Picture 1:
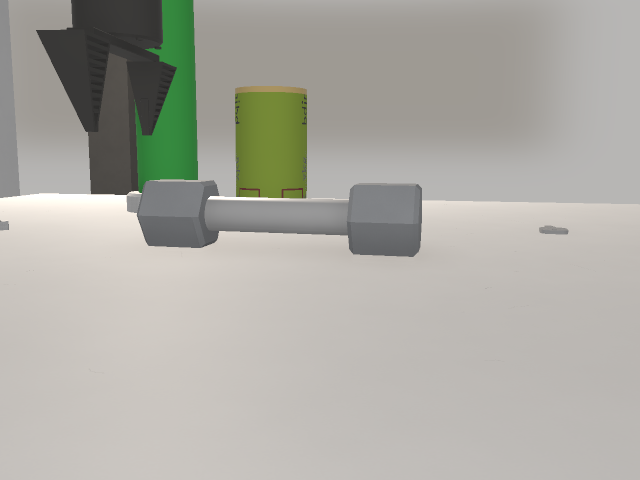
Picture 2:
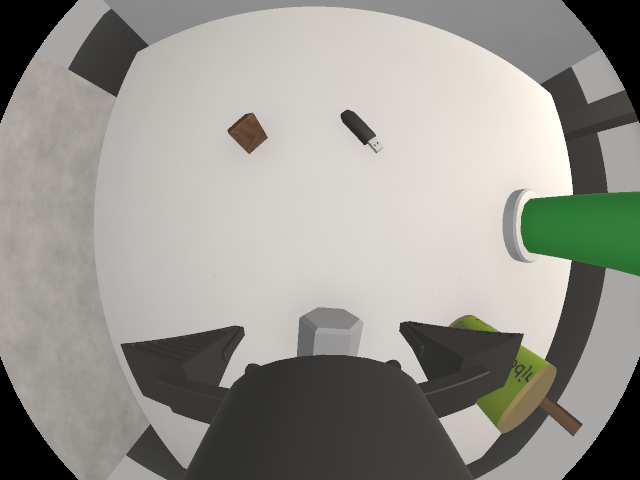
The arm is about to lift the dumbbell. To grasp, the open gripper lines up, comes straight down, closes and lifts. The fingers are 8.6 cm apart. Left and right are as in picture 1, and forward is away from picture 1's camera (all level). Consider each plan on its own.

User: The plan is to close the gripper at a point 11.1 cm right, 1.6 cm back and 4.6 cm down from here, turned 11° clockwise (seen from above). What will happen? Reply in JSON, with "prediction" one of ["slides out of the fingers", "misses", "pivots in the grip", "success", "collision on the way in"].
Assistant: {"prediction": "slides out of the fingers"}

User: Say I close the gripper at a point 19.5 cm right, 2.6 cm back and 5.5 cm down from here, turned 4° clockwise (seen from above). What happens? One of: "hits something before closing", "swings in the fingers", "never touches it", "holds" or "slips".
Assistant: swings in the fingers

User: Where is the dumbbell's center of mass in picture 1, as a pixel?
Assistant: (280, 215)

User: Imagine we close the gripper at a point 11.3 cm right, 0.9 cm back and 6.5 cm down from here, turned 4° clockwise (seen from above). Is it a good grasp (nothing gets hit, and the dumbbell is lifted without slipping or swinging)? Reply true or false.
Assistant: true

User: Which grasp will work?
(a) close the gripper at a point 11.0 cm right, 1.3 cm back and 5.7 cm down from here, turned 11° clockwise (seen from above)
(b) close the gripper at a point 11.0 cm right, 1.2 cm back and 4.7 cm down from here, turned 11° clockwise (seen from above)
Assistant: (a)

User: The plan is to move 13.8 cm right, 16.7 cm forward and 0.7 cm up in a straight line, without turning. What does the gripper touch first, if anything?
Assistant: The can

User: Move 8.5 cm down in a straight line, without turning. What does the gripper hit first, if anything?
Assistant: The table
